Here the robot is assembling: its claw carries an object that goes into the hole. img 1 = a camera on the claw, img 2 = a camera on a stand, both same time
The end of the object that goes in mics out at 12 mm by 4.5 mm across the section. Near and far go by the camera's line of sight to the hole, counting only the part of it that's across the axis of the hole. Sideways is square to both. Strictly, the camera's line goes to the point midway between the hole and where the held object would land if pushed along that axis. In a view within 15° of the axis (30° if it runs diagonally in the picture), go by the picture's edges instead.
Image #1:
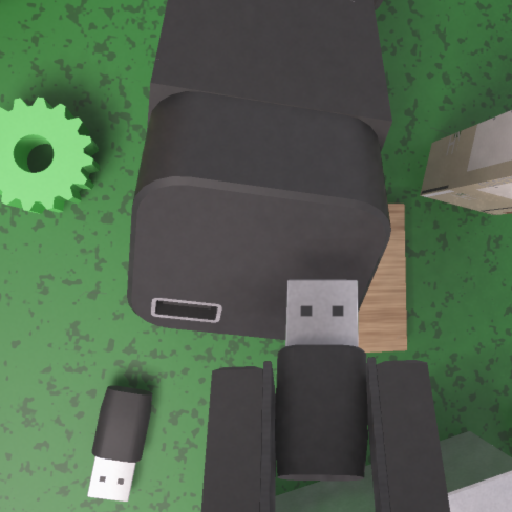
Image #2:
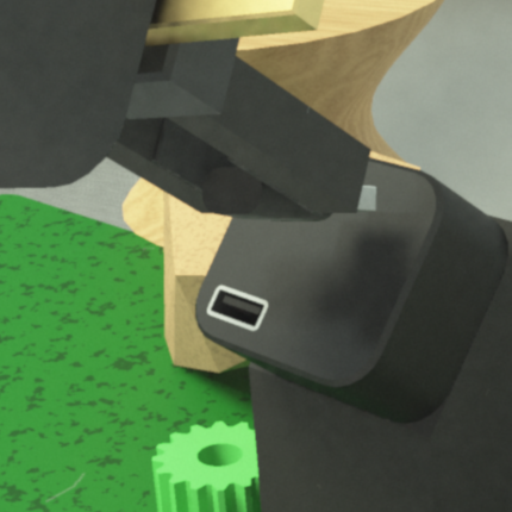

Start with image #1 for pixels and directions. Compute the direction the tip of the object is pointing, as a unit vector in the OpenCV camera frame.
[0.01, -0.91, 0.42]
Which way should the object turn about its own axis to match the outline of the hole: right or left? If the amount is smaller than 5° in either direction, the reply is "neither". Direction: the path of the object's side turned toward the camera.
right
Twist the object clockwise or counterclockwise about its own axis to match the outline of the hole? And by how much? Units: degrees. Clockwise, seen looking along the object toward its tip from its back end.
14° clockwise
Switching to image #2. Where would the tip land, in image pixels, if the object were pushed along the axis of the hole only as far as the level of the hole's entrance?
[377, 218]
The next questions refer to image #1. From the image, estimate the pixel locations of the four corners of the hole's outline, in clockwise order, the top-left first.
[156, 299], [218, 306], [215, 320], [154, 313]
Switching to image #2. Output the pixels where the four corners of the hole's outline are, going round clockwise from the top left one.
[219, 288], [265, 304], [255, 327], [210, 310]
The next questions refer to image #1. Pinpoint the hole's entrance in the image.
[186, 310]
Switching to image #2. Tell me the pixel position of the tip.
[349, 199]
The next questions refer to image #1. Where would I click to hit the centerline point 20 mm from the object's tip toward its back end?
[321, 399]
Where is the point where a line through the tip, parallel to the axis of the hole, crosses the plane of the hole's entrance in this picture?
[320, 243]
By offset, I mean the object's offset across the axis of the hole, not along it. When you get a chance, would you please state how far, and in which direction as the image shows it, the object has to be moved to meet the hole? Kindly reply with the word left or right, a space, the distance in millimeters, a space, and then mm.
left 25 mm
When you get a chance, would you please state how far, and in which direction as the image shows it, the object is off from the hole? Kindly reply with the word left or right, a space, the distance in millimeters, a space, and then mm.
right 25 mm
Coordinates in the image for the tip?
[322, 283]
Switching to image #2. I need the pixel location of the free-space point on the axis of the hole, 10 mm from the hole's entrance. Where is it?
[206, 290]
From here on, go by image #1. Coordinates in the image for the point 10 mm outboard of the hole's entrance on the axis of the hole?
[181, 352]
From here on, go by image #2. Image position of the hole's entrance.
[237, 307]
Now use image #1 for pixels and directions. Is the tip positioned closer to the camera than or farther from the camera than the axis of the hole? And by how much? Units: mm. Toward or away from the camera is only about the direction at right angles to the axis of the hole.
22 mm closer
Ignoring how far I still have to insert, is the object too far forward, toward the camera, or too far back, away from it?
It's too far forward.
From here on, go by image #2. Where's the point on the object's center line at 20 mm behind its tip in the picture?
[277, 194]
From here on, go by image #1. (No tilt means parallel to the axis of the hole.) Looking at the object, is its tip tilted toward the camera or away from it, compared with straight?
toward
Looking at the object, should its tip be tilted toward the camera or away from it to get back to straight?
away
